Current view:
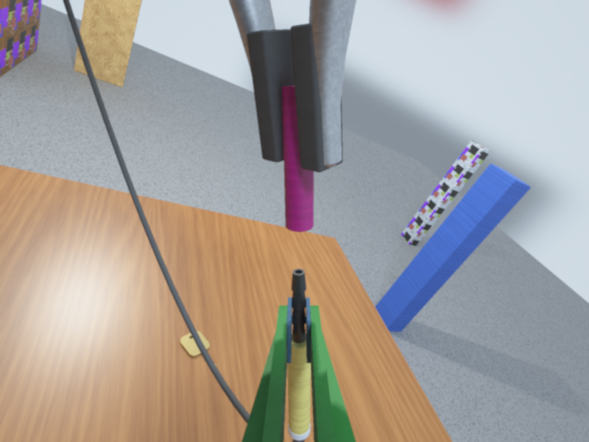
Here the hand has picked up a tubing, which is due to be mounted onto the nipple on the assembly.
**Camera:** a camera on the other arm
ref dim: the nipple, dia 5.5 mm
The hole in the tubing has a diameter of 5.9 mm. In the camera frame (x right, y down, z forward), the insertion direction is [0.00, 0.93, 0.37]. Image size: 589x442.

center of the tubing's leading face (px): (299, 226)
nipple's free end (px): (298, 271)
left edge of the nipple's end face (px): (292, 271)
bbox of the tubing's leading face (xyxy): [285, 221, 313, 232]
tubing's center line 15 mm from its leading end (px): (299, 184)
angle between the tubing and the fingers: 6°
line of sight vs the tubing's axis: 66°
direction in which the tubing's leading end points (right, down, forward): [0.01, 0.93, 0.37]
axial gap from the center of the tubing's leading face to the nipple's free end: 15.4 mm
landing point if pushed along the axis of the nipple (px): (299, 265)
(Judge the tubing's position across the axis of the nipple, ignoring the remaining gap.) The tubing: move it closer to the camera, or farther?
Closer
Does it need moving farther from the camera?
No.
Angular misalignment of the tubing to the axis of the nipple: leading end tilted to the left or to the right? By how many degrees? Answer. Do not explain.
0°
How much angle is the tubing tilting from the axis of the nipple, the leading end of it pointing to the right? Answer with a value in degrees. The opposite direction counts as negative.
0
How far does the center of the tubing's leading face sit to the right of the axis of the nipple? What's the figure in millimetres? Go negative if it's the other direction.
0.3
